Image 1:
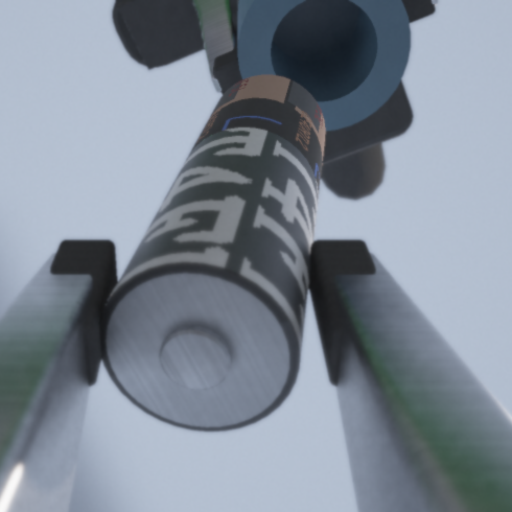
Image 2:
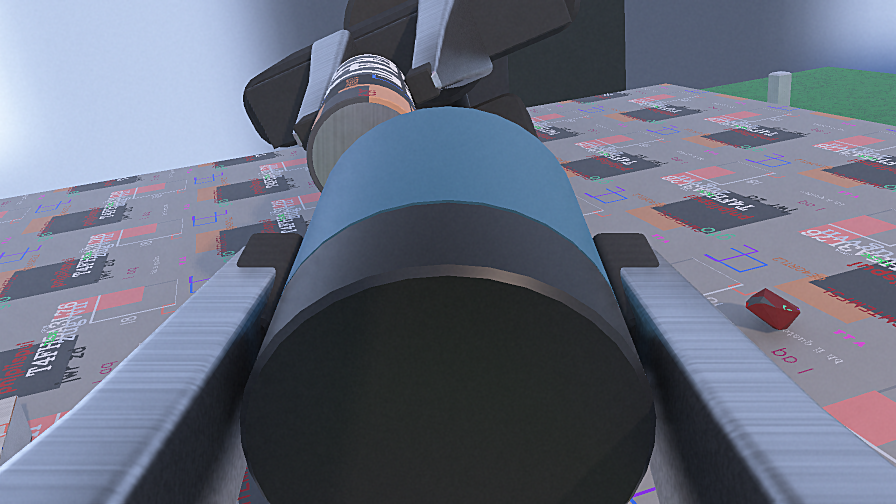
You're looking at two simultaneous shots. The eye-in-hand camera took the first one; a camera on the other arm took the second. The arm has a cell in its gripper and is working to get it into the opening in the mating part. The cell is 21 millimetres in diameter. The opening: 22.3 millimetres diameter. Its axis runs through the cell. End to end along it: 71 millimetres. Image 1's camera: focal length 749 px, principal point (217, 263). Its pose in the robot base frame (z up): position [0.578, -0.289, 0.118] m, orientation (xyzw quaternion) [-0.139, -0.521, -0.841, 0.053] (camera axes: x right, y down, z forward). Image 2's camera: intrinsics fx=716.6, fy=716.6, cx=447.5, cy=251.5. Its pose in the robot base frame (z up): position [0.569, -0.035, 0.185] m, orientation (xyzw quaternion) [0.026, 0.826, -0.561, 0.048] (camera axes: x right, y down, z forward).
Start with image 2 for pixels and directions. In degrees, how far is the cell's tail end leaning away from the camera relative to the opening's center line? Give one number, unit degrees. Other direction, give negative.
8
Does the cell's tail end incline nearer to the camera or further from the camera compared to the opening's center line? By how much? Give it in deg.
further, 8°
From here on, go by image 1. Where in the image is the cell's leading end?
(267, 131)
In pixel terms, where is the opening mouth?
(323, 50)
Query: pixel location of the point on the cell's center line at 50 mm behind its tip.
(226, 261)
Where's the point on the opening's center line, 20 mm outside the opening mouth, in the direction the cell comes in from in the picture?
(334, 83)
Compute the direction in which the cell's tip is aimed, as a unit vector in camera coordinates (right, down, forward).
[0.16, -0.48, 0.86]
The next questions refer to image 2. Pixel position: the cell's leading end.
(367, 157)
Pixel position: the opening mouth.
(448, 234)
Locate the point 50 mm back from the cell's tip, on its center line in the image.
(368, 108)
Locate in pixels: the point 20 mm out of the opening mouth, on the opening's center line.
(448, 179)
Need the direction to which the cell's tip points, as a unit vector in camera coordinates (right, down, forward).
[0.10, 0.36, -0.93]
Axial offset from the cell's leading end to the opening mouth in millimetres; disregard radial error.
28.6 mm
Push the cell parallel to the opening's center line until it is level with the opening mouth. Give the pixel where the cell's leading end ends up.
(347, 230)
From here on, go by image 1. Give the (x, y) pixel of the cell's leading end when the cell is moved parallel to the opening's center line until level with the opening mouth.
(262, 78)
